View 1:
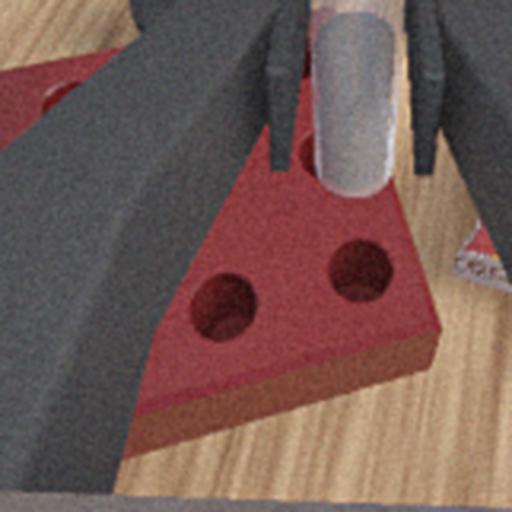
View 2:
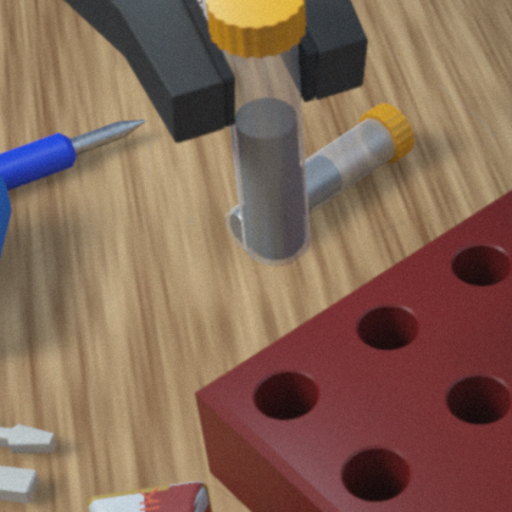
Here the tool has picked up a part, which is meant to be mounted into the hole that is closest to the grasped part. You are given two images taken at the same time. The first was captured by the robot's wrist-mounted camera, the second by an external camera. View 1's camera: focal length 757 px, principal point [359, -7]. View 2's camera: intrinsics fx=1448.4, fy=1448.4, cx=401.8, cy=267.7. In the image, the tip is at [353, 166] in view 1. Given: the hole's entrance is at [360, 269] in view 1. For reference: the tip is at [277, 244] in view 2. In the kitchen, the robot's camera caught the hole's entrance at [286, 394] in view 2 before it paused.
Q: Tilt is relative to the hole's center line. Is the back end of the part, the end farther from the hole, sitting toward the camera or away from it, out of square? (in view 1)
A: Away from it

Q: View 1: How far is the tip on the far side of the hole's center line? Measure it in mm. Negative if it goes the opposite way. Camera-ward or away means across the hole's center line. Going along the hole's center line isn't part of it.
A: 0.0
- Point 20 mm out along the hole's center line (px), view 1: [361, 229]
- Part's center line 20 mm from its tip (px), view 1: [355, 97]
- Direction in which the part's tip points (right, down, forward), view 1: [-0.02, 0.71, 0.70]
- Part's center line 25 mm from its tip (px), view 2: [269, 153]
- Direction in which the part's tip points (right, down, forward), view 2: [0.00, 0.68, 0.73]
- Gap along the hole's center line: 45.3 mm
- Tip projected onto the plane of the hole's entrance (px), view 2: [294, 391]
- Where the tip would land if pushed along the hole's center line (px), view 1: [351, 268]
